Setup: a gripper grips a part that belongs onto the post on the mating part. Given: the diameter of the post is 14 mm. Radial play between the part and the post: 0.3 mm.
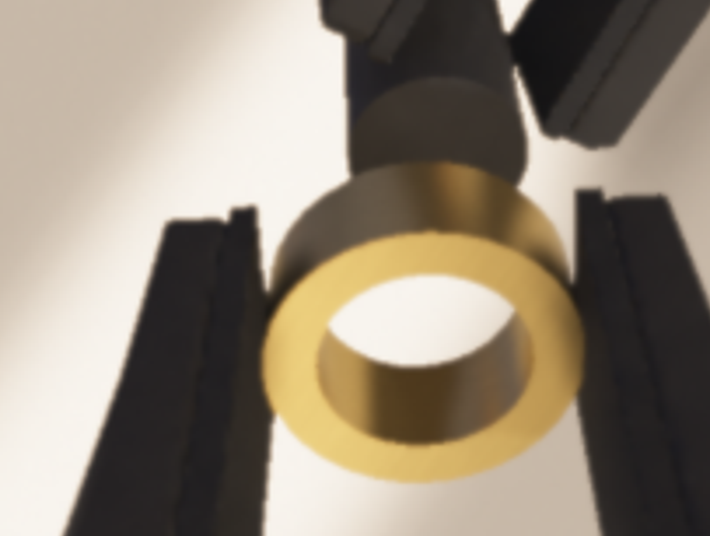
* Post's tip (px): (438, 156)
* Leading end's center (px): (419, 284)
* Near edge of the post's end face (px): (430, 77)
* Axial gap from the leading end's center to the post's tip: 9.2 mm
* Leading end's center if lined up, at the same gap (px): (447, 230)
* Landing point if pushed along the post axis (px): (412, 208)
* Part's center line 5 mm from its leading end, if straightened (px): (423, 331)

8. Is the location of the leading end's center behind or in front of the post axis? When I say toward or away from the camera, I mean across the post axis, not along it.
Behind

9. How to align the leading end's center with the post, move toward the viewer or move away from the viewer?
Toward
